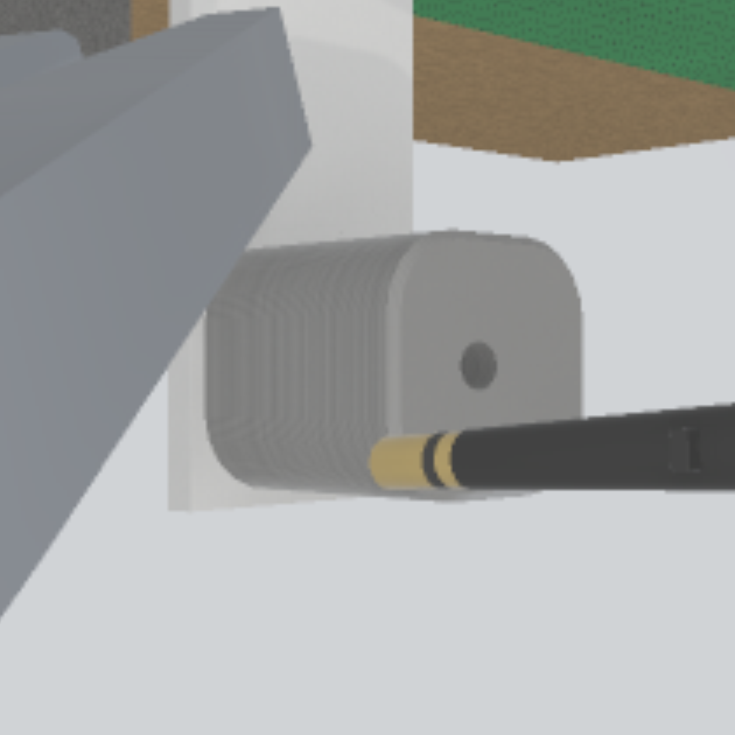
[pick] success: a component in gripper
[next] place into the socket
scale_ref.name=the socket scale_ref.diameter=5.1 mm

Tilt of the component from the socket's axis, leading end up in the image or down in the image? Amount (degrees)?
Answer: 4° down

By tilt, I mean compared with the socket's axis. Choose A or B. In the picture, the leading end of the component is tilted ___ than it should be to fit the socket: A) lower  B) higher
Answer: A

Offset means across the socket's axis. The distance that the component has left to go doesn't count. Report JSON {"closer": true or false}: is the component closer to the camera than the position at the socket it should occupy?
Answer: {"closer": true}

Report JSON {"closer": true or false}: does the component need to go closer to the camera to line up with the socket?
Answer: {"closer": false}

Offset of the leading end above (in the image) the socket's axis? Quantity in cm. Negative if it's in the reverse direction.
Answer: -0.94

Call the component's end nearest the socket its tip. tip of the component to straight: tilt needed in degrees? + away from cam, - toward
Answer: +4°

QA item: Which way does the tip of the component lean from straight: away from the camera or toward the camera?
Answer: The tip leans 4° toward the camera.

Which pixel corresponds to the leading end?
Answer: [388, 462]

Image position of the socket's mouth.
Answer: [479, 365]

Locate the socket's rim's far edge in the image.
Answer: [496, 366]

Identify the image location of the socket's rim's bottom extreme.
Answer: [478, 390]

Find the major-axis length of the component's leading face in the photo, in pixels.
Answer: 54

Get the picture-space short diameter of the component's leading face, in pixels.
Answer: 39

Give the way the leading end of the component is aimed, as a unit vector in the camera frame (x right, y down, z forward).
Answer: [-0.83, 0.07, 0.56]

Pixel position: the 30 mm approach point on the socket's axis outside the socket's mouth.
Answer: [708, 363]

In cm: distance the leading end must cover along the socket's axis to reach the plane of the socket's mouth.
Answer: 1.10 cm

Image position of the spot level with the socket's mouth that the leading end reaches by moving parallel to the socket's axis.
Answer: [310, 458]
